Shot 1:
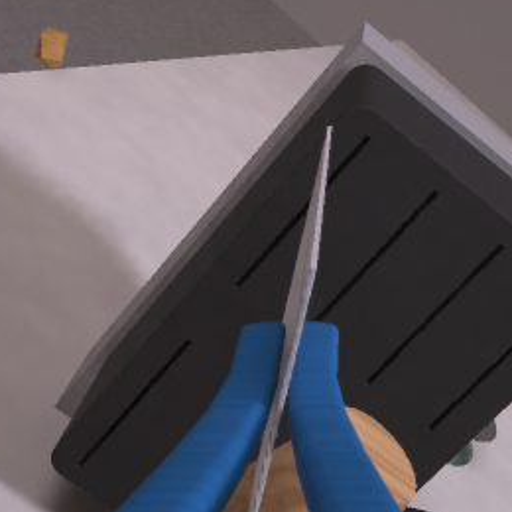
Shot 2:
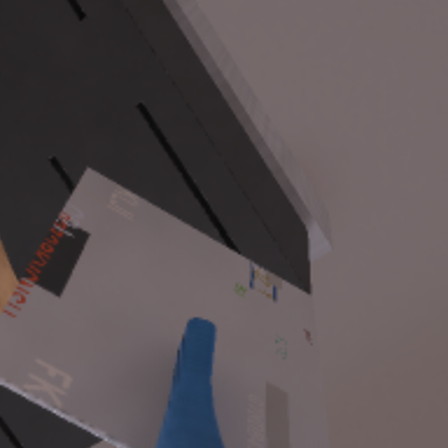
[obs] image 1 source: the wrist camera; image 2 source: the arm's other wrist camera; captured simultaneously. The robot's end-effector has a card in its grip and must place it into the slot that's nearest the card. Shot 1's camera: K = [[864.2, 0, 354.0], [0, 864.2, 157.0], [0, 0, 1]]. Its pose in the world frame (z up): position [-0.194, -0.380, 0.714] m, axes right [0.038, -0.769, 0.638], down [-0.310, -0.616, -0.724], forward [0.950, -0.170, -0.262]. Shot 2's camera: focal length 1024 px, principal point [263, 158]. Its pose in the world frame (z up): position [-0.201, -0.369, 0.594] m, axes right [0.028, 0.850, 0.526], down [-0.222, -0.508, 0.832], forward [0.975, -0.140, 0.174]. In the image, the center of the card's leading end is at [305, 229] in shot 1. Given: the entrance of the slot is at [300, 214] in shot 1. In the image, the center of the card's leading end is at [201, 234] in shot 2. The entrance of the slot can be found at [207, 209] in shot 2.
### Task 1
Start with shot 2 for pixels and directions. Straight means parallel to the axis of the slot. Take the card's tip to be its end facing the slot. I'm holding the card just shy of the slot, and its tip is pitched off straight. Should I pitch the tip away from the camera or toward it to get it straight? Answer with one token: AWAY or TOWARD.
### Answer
AWAY
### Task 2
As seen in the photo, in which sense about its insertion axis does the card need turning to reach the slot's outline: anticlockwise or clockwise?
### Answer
clockwise
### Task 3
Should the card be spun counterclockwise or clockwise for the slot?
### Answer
Clockwise
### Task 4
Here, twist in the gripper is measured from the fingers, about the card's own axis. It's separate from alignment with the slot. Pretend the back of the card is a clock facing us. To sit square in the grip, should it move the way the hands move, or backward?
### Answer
It should move backward, 13.2°.
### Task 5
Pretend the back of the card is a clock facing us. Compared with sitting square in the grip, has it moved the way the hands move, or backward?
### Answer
It has moved the way the hands move, 13.2°.
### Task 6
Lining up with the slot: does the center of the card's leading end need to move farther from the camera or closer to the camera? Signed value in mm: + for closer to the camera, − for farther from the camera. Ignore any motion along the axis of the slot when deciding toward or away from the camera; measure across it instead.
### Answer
2
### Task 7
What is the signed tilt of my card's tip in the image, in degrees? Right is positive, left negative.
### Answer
-2.3°
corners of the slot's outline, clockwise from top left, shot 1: [363, 137], [368, 141], [240, 286], [236, 283]
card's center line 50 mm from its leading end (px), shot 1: [291, 322]
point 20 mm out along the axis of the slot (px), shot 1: [292, 246]
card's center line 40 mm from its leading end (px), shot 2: [187, 315]
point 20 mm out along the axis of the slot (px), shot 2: [199, 237]
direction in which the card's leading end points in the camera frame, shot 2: [0.00, -0.27, 0.96]
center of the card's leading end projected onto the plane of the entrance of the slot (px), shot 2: [205, 220]
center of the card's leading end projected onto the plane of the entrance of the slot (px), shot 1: [309, 213]
